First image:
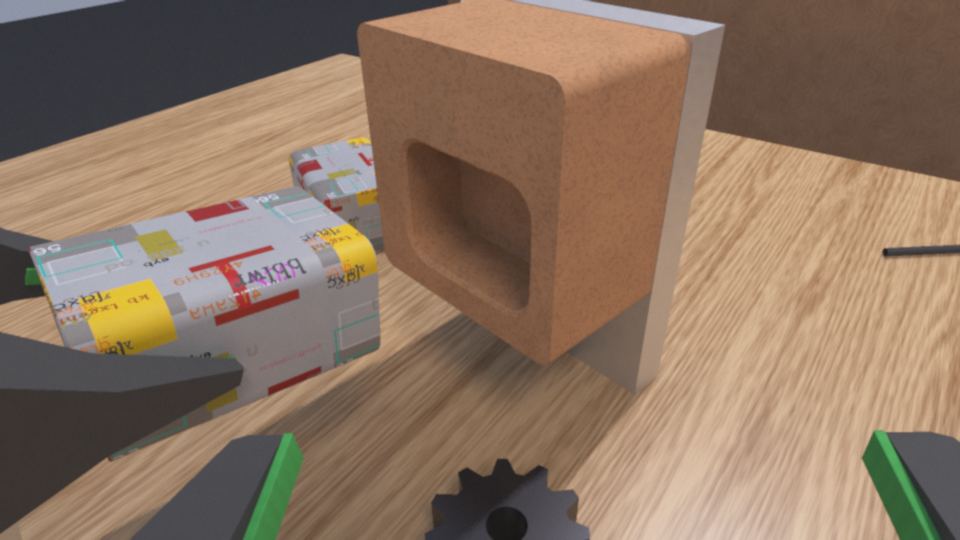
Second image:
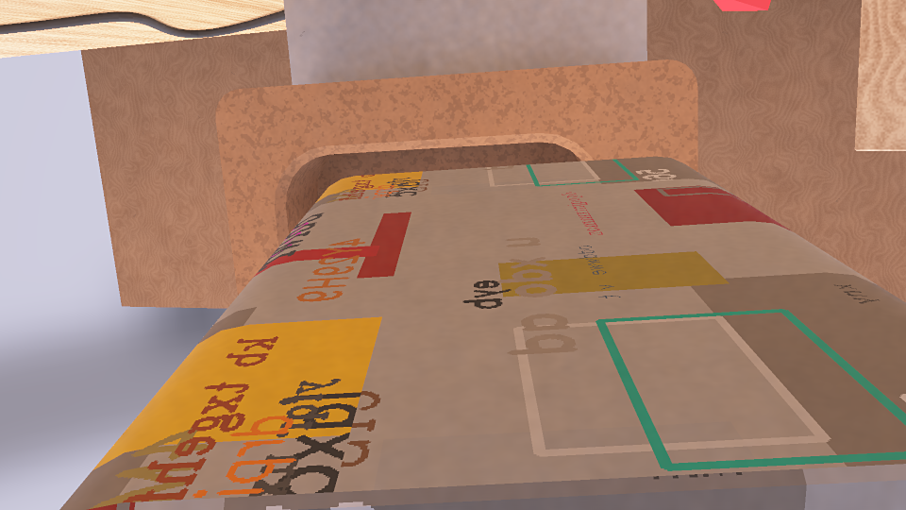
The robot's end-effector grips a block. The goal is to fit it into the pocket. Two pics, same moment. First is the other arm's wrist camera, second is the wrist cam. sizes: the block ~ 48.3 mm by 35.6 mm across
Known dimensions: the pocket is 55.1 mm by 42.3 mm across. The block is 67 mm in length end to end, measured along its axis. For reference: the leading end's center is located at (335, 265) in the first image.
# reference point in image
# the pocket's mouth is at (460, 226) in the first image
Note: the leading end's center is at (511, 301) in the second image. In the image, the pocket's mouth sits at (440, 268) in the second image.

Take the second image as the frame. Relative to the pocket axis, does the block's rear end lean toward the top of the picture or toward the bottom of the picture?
Down
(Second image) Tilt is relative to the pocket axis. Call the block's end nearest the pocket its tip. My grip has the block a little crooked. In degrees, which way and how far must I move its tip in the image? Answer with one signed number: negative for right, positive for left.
-3.8°
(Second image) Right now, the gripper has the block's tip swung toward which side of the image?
Left
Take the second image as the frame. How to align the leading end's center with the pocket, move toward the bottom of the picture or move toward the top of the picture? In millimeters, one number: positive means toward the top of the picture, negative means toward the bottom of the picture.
-4.1
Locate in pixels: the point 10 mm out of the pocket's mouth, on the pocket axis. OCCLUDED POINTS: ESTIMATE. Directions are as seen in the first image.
(434, 239)
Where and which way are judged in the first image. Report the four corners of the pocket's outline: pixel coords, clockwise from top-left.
(399, 136), (528, 194), (524, 322), (411, 251)
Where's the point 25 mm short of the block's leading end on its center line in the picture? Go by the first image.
(249, 293)
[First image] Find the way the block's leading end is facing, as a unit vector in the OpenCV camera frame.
[0.77, -0.29, 0.56]
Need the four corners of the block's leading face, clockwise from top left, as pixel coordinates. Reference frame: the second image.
(312, 181), (700, 156), (692, 411), (343, 430)
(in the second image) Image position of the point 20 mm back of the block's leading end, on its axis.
(522, 369)
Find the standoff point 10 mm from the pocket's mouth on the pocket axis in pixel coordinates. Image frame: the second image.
(434, 281)
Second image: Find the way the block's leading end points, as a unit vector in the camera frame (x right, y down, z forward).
[0.02, -0.30, 0.95]
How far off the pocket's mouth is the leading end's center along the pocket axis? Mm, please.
36.4 mm
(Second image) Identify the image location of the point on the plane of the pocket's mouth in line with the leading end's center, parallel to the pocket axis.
(512, 246)
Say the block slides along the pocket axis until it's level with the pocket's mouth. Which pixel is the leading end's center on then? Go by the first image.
(434, 221)
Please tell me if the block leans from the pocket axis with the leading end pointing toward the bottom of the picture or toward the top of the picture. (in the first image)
Down
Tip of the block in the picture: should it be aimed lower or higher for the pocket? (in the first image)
higher
